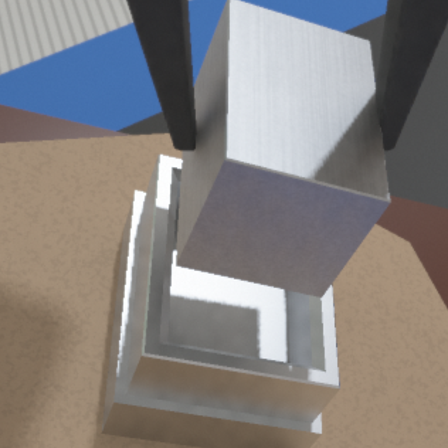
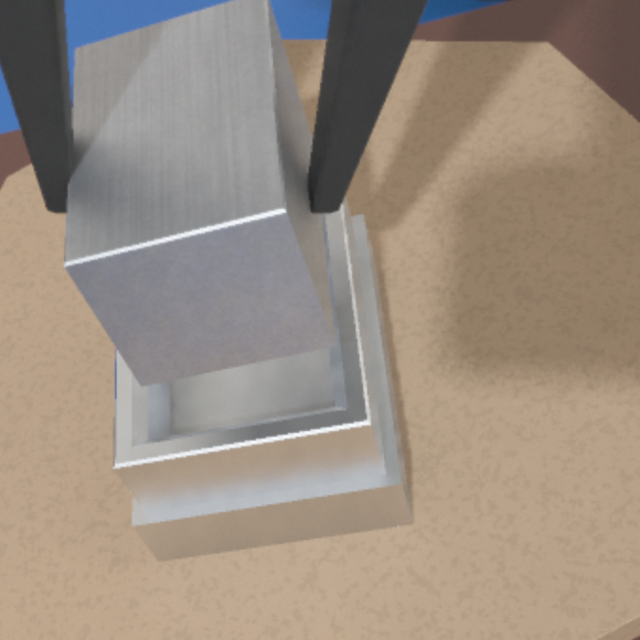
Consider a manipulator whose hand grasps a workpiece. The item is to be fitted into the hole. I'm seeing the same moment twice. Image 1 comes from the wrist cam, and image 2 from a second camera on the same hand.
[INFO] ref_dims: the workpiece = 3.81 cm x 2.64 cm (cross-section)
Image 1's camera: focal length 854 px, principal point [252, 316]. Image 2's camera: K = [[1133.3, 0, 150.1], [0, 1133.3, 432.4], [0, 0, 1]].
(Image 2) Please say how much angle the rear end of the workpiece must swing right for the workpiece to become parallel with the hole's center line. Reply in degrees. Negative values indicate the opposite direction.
2
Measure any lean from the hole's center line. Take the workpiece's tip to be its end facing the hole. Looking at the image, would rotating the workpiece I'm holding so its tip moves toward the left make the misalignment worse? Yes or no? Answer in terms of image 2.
No
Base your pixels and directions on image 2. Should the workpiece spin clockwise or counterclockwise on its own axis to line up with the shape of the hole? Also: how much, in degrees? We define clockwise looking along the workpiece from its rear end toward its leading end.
0 degrees
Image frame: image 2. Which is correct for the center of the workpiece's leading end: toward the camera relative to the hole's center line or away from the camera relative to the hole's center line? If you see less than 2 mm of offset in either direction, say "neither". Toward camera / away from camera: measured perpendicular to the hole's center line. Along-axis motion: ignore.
Toward
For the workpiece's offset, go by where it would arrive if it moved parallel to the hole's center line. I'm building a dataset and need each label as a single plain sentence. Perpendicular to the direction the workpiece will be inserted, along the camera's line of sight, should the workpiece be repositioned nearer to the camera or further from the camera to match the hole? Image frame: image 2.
It should be repositioned further from the camera.
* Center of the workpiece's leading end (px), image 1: [249, 200]
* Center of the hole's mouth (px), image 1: [244, 264]
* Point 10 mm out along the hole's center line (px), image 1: [261, 232]
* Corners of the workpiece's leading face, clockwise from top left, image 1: [184, 110], [311, 144], [321, 298], [174, 267]
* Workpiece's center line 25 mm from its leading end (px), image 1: [302, 99]
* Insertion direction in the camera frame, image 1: [-0.31, 0.54, 0.78]
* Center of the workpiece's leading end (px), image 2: [230, 257]
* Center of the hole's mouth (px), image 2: [230, 308]
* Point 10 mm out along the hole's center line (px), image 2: [212, 267]
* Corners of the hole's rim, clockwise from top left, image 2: [143, 231], [310, 193], [333, 399], [143, 433]
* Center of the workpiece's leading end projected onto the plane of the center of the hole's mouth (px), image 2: [255, 319]
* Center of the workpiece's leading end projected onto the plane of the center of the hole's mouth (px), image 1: [226, 248]
